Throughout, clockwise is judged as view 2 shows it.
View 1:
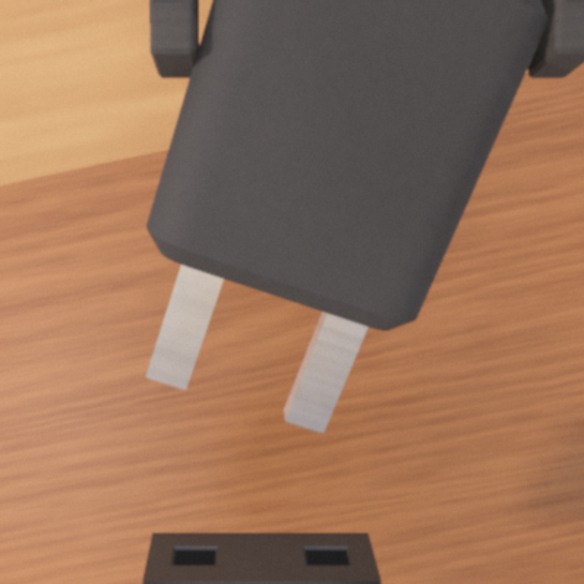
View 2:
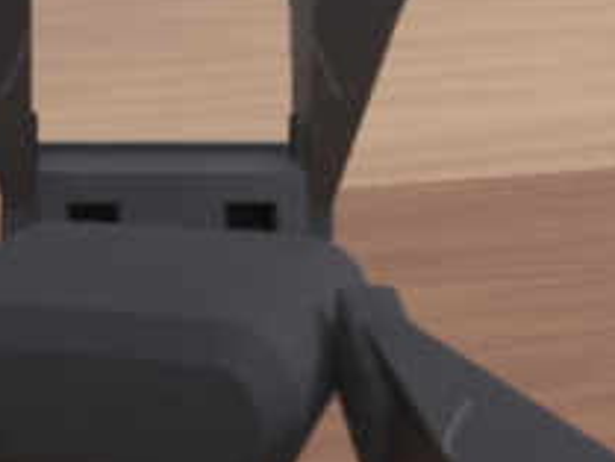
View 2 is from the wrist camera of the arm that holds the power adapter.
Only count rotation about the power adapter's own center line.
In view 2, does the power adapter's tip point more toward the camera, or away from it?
Away
